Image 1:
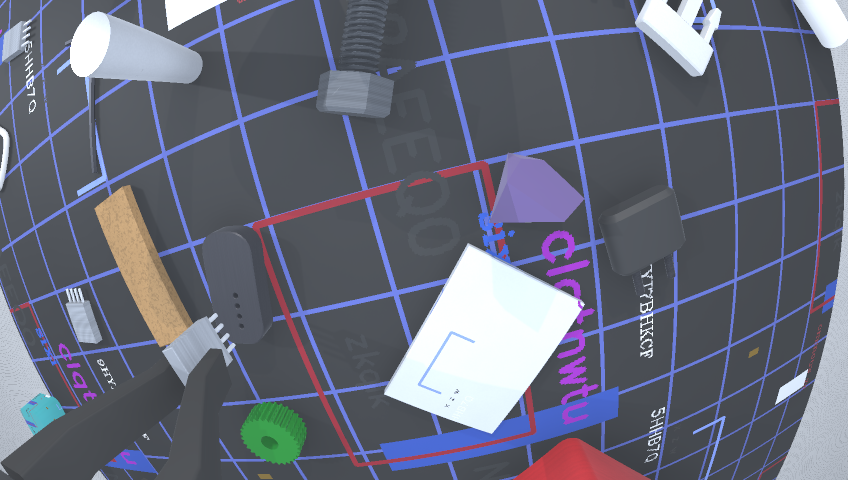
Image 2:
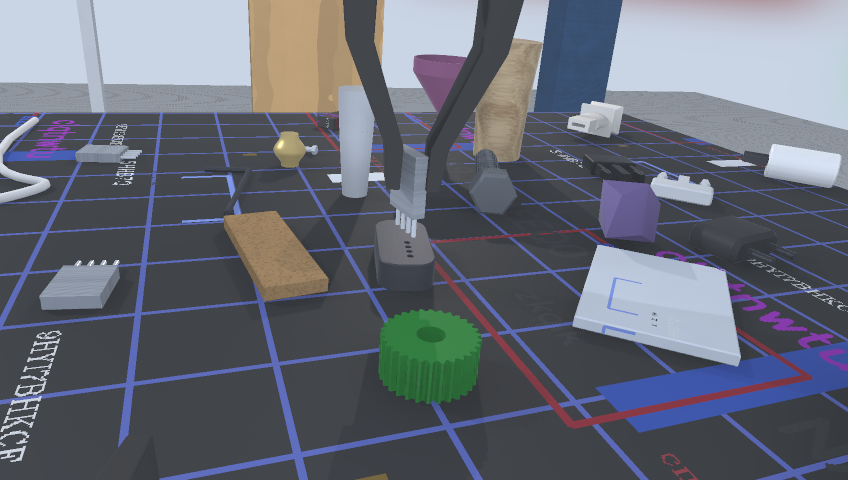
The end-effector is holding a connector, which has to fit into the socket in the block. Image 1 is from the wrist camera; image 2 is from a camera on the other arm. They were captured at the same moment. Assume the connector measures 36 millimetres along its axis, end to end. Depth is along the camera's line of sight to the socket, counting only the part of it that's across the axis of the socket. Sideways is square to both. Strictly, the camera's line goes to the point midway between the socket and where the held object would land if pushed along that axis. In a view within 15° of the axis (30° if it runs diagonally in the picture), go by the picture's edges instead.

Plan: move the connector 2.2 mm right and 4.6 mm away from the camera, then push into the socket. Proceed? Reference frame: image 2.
No. Roll the connector 22° clockwise, as seen from its tail end. Then make that move, and guide it straight in.
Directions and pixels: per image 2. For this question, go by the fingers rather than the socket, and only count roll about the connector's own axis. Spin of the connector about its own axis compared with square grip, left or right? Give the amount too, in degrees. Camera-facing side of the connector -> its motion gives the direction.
22° right
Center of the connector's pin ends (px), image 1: [224, 330]
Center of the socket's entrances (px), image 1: [238, 311]
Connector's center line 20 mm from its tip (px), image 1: [202, 352]
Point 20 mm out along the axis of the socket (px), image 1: [218, 331]
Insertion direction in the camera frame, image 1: [0.00, -0.25, 0.97]
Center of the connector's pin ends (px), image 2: [405, 230]
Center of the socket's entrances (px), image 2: [408, 249]
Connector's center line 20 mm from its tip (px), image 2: [408, 187]
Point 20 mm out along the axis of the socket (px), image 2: [411, 208]
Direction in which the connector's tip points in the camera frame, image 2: [-0.07, 0.92, 0.39]
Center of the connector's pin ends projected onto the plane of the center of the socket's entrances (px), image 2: [403, 252]
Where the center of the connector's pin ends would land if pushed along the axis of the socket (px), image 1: [235, 319]
